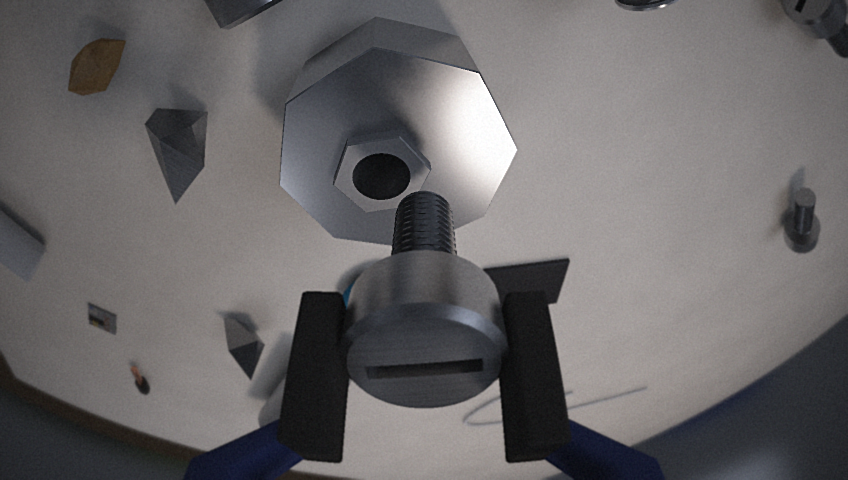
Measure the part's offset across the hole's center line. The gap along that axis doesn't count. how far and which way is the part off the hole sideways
11.4 mm right
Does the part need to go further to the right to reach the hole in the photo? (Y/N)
N
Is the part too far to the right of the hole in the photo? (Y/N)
Y
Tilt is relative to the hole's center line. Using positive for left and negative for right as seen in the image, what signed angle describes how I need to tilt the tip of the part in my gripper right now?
5°
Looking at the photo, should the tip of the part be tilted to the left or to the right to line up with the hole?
To the left.
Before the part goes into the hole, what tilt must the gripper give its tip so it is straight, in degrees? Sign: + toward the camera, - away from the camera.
+11°
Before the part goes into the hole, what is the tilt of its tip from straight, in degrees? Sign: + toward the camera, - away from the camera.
-11°
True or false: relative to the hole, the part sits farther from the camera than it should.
True
